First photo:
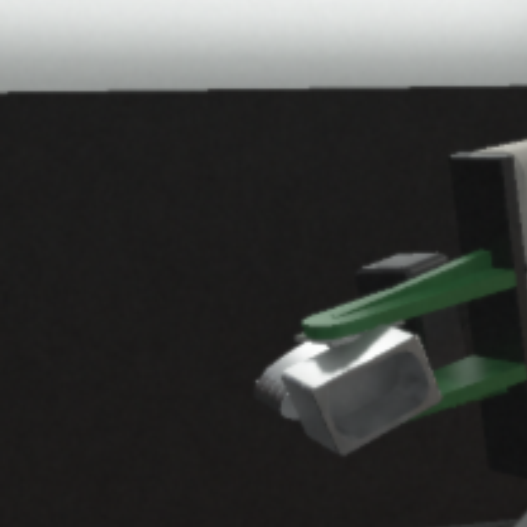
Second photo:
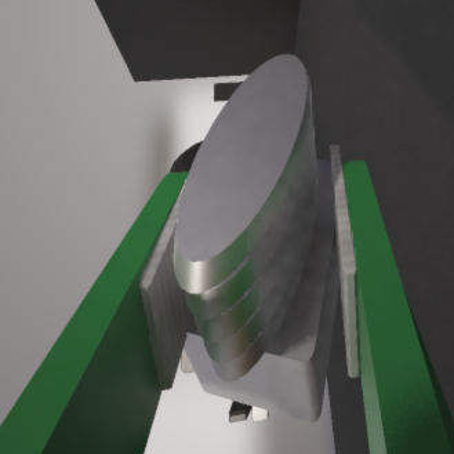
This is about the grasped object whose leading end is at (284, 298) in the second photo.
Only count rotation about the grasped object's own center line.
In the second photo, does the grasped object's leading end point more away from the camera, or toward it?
Away

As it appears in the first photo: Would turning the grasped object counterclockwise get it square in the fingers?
No

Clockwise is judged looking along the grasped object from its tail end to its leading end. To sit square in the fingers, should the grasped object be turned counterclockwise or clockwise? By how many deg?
14° counterclockwise

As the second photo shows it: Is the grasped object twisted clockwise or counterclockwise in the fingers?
Clockwise
